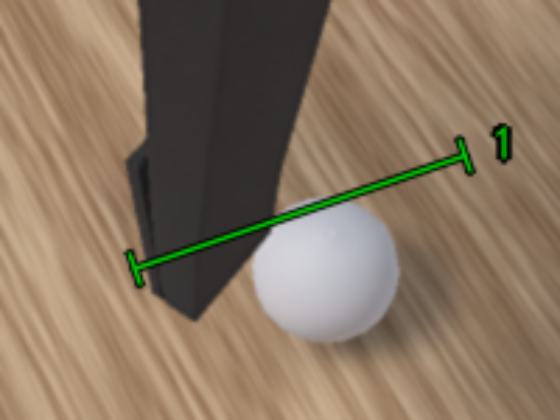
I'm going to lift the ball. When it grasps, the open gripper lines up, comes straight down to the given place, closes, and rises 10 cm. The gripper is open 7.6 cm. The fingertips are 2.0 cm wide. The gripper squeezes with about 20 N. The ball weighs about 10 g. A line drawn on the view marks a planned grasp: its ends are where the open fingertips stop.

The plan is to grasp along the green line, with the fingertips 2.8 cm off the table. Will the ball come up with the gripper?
No
